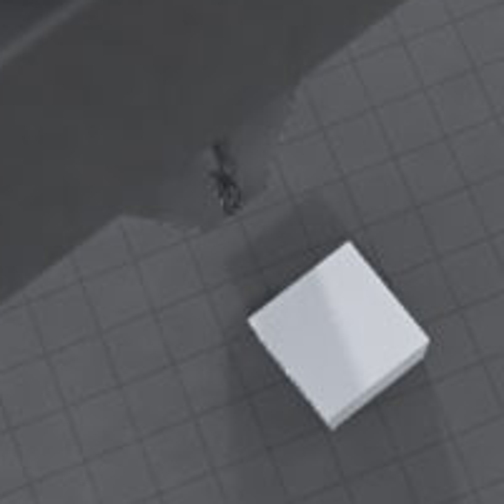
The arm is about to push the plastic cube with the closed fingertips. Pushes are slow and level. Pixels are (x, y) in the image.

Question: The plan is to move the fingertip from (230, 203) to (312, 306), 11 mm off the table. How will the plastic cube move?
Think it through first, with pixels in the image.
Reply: In the image, it goes mostly down.
The center of mass is at (339, 339).
The push's line passes through the center of mass.
Pushing down, through the center of mass, slides it with almost no turn.
Answer: It slides along with almost no turn.
